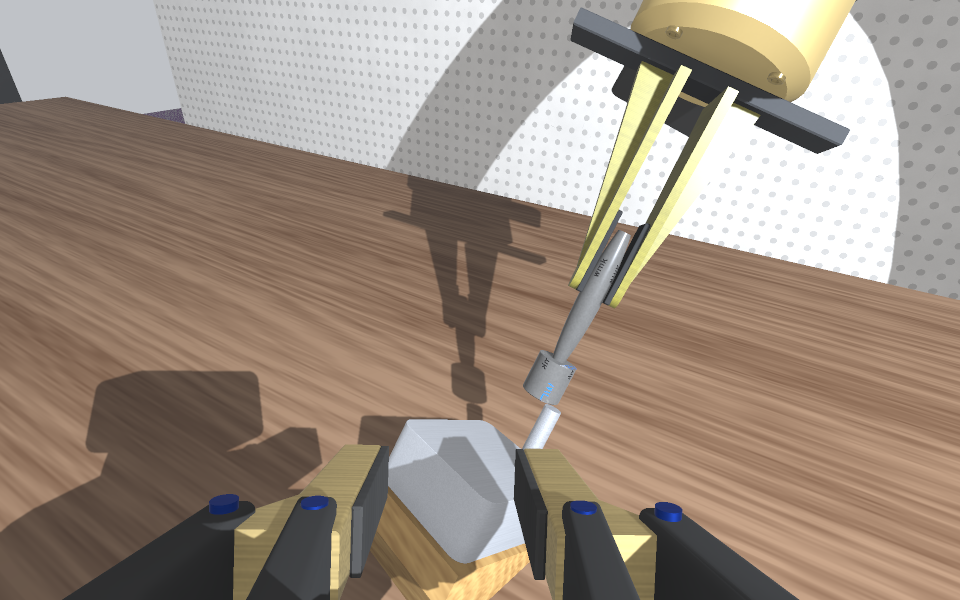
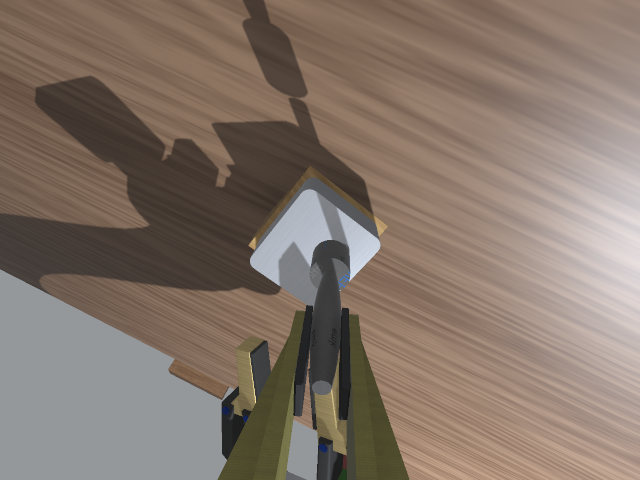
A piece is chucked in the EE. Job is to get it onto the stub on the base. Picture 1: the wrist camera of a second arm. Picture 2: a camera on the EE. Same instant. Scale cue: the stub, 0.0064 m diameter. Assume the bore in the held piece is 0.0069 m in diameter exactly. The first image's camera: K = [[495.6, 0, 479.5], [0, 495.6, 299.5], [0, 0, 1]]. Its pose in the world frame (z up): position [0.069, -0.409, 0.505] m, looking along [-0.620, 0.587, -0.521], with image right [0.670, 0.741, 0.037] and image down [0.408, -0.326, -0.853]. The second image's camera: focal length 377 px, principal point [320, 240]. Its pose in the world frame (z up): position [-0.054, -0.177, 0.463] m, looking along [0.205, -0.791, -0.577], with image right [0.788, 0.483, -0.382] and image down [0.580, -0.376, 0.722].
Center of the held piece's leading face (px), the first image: [540, 394]
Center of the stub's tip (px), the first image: [553, 408]
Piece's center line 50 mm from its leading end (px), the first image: [603, 274]
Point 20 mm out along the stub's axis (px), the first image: [579, 359]
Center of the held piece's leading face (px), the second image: [331, 256]
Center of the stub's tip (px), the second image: [342, 275]
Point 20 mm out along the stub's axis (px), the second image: [342, 302]
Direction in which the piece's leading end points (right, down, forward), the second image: [0.06, -0.44, 0.90]
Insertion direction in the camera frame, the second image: [0.05, -0.40, 0.92]
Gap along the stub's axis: 0 mm
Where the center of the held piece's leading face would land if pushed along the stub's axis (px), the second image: [331, 255]
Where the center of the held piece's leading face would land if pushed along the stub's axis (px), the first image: [539, 395]

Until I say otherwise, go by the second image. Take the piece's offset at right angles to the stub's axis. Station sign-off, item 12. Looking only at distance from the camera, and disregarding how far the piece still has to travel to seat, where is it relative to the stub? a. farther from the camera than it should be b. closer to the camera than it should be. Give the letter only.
b

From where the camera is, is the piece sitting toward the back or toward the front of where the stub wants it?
front

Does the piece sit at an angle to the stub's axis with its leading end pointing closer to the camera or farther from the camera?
Closer

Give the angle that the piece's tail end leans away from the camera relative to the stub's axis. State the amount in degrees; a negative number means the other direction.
3

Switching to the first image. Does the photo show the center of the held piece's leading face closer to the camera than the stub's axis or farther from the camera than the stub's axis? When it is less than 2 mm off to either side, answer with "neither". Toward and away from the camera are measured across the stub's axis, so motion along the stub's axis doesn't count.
Farther

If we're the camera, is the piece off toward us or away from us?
away from us
